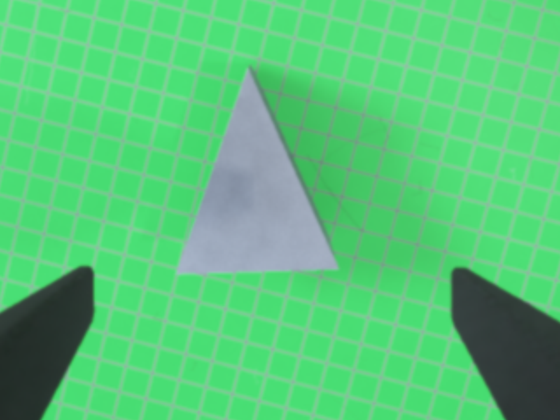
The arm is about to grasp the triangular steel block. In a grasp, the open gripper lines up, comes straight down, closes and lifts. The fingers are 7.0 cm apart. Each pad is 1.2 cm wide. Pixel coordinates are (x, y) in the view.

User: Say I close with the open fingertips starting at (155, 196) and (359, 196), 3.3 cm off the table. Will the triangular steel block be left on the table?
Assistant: No
